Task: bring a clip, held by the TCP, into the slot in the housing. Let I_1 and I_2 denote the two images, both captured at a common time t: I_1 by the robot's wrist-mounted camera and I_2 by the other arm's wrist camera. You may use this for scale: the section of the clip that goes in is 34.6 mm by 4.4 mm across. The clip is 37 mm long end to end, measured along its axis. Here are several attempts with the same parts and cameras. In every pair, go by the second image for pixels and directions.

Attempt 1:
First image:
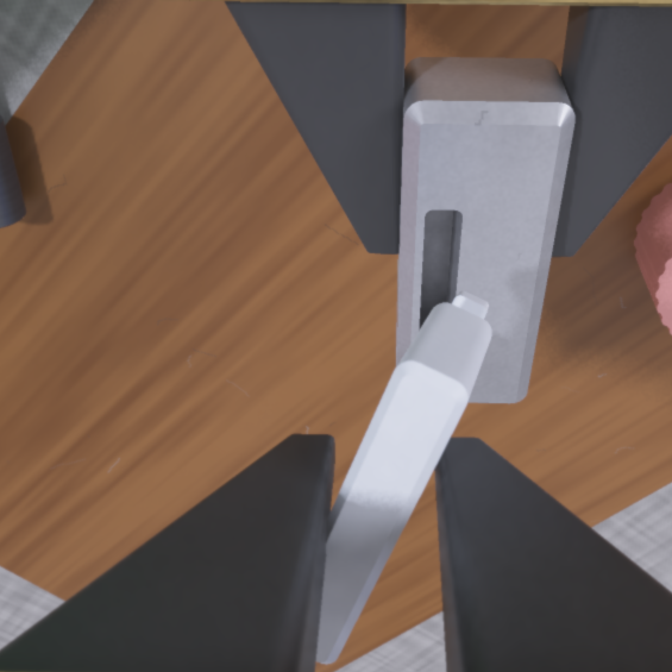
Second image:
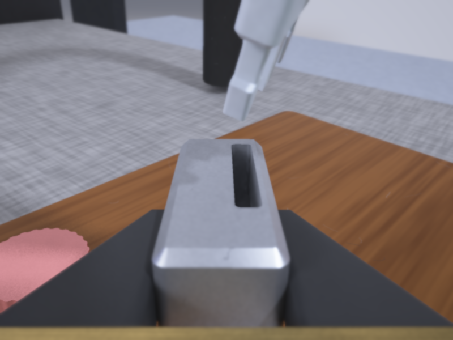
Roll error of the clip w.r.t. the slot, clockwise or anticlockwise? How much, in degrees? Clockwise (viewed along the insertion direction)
19 deg clockwise
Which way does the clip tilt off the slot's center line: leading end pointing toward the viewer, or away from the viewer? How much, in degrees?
19 deg away
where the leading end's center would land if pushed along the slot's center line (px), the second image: (252,173)

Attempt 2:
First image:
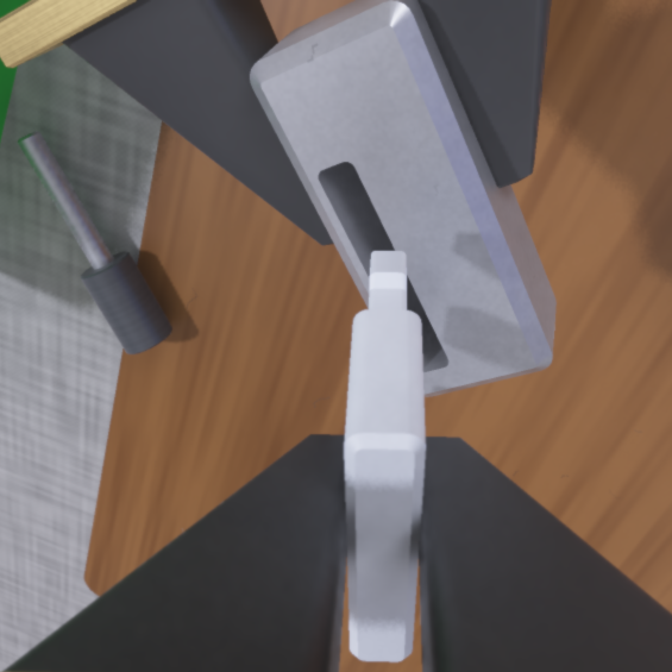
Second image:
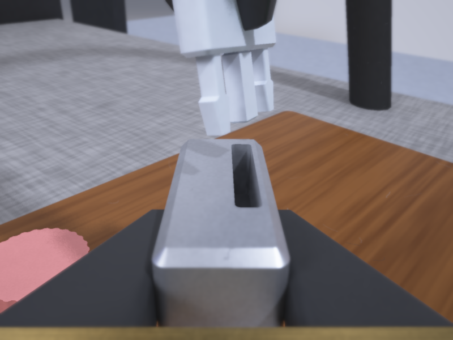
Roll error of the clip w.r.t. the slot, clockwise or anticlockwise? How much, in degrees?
26 deg clockwise
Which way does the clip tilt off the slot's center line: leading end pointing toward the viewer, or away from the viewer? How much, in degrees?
8 deg toward
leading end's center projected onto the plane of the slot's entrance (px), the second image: (243,161)

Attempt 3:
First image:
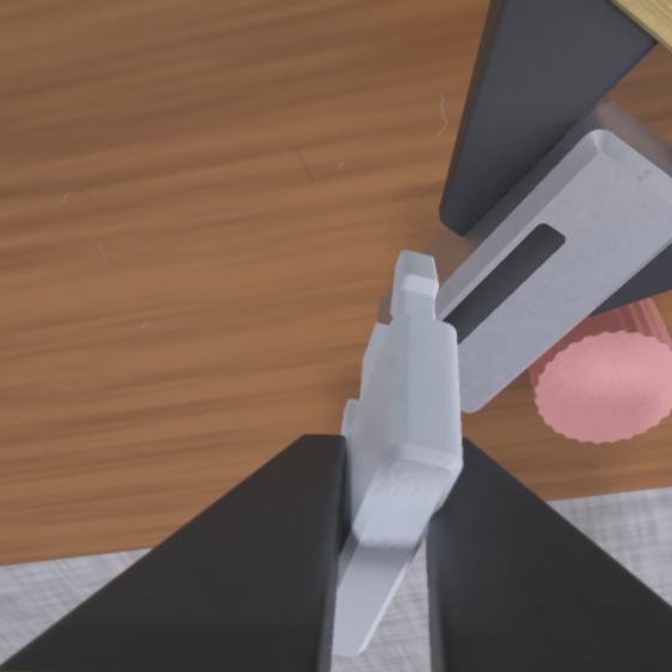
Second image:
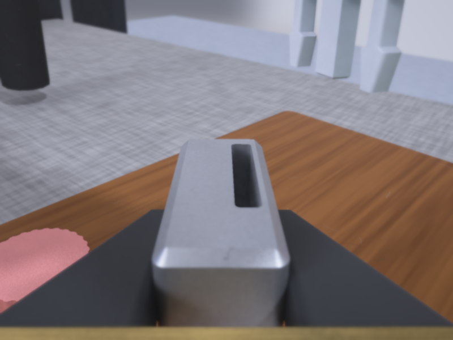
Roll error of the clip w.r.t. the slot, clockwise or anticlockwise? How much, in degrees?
20 deg anticlockwise
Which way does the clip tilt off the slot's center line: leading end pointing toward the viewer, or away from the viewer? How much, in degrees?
0 deg
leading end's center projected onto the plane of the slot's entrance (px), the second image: (320,170)

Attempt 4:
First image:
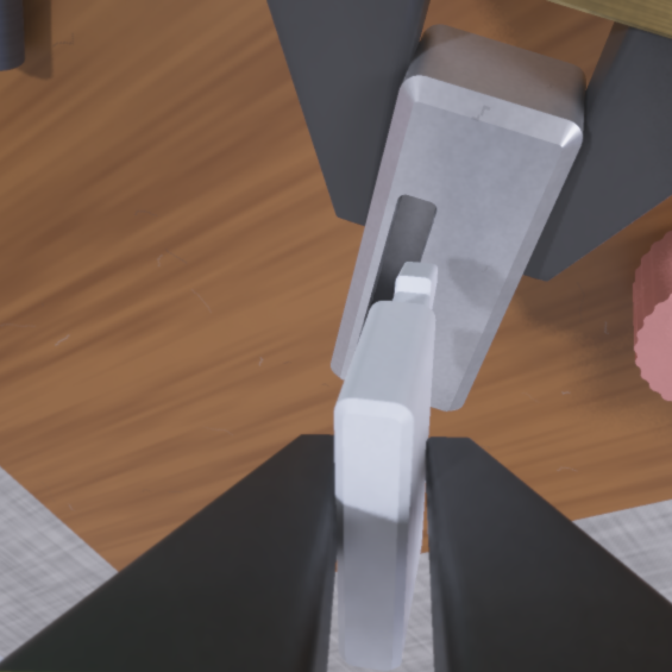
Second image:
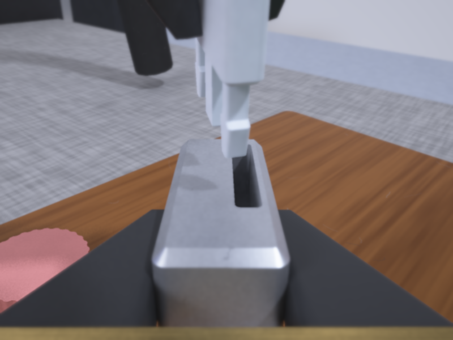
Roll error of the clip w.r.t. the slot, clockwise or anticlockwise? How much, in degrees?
14 deg anticlockwise
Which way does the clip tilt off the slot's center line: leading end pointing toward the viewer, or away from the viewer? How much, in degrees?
11 deg away
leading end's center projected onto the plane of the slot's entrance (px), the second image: (218,171)

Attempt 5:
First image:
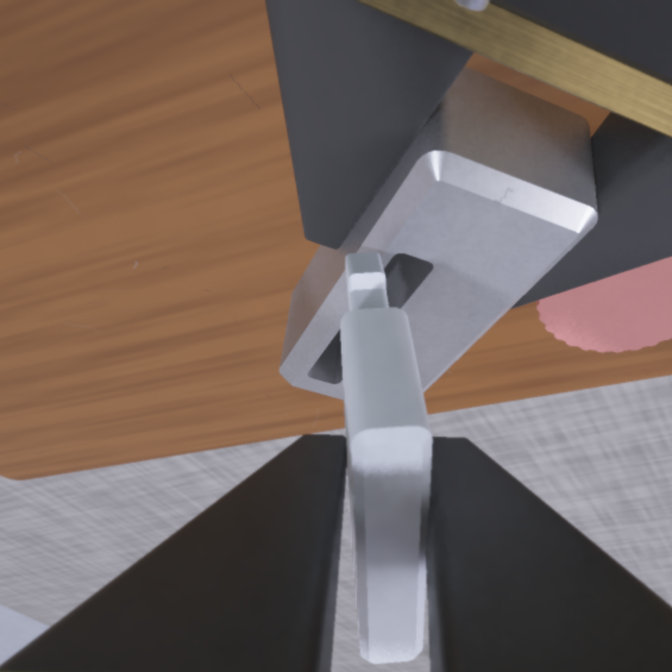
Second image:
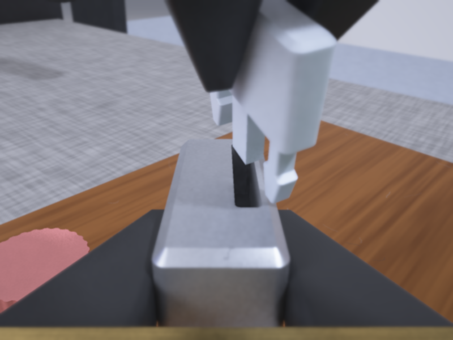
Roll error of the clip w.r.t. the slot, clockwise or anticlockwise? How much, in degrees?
24 deg anticlockwise
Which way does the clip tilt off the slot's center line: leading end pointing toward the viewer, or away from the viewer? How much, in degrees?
21 deg away
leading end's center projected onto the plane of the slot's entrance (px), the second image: (246,175)

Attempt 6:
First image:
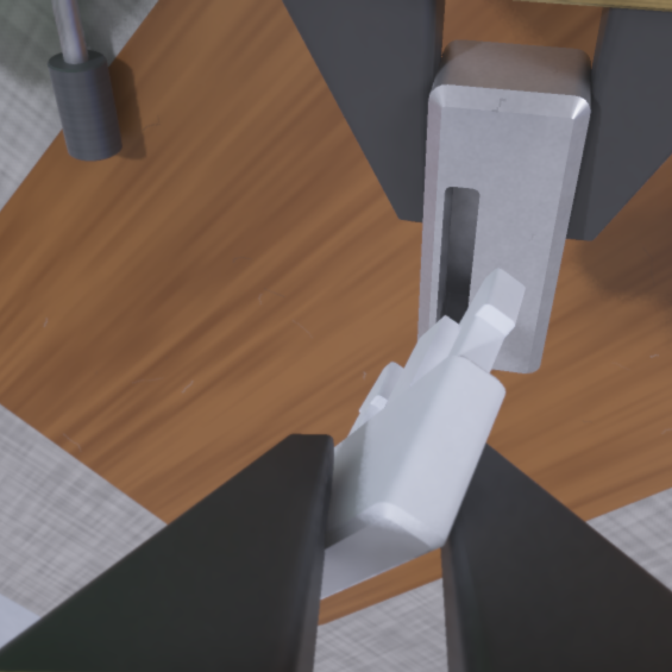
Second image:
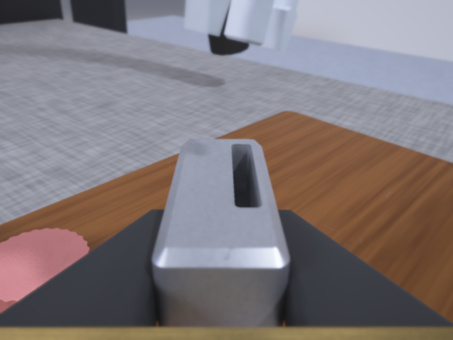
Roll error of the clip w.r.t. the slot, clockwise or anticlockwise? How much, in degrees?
30 deg clockwise
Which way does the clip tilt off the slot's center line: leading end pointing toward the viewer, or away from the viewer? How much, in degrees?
7 deg toward
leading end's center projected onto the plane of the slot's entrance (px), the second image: (239,202)
